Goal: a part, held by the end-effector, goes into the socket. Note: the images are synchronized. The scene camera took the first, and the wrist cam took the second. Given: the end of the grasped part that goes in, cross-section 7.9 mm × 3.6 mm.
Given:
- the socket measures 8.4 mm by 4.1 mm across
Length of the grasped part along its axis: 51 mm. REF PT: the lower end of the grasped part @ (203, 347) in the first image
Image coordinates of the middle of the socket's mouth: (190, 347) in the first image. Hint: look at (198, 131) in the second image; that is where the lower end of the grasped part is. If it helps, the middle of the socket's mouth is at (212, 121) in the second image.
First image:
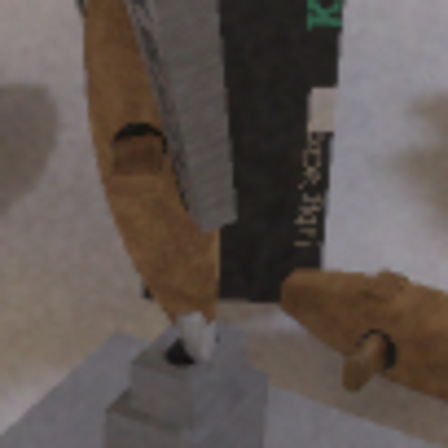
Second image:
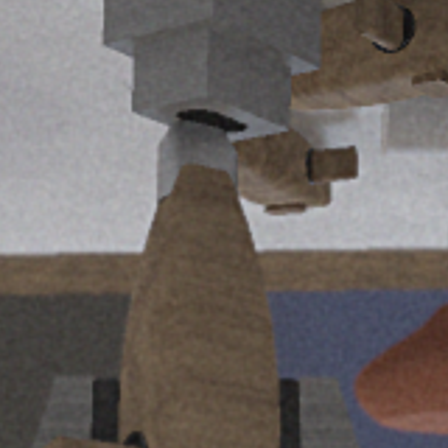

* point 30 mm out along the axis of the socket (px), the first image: (203, 125)
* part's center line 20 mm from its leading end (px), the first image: (168, 212)
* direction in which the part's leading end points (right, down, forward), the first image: [0.16, 0.82, 0.54]
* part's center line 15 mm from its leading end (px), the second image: (198, 276)
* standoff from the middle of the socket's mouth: 0.6 mm
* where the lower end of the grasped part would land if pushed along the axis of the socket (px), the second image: (198, 124)
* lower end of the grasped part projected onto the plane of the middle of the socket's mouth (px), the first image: (203, 351)
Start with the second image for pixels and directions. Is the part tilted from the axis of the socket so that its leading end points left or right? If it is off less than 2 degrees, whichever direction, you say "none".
none
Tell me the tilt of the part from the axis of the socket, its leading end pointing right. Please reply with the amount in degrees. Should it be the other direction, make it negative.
-1
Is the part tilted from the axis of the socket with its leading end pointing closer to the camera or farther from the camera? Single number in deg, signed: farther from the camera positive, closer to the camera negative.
15
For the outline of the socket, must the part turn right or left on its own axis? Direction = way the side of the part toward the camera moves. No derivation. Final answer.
right
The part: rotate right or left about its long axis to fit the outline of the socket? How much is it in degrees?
27 degrees right
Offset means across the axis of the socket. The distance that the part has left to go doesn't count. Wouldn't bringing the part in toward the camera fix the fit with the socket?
Yes
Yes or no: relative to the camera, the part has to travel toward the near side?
Yes
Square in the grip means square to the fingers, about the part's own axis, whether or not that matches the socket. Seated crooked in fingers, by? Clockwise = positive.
+26°
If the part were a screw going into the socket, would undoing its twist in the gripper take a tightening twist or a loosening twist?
It would take a loosening twist of 26 degrees.
